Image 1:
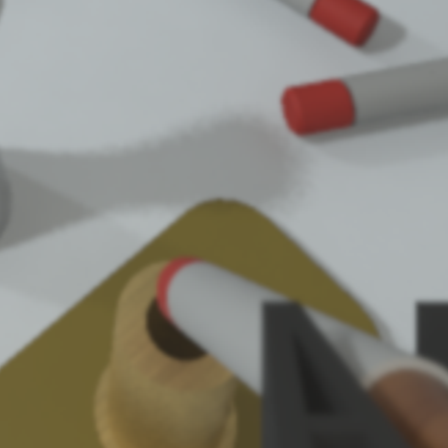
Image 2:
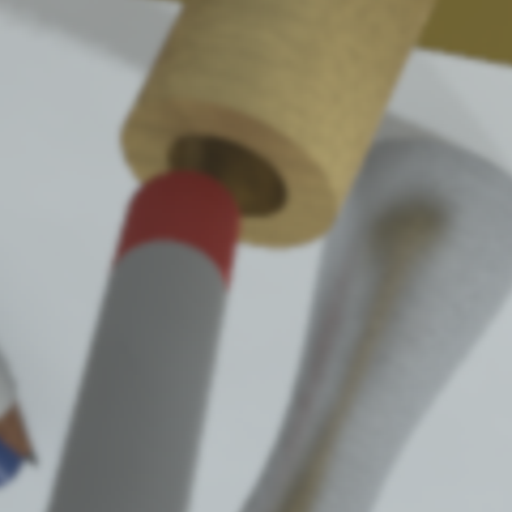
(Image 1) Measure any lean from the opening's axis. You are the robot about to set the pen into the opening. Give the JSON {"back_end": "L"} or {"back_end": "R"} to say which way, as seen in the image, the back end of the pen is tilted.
{"back_end": "R"}
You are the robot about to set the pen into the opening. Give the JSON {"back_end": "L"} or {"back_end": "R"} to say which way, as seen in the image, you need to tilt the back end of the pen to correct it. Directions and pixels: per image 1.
{"back_end": "L"}
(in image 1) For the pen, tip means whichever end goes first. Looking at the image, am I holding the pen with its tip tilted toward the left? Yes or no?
Yes
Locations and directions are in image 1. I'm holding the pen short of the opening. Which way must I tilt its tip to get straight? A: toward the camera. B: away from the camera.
A
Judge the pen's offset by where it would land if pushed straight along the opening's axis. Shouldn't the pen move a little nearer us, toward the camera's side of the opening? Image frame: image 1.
Yes
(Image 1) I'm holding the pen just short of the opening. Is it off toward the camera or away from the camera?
It's off away from the camera.
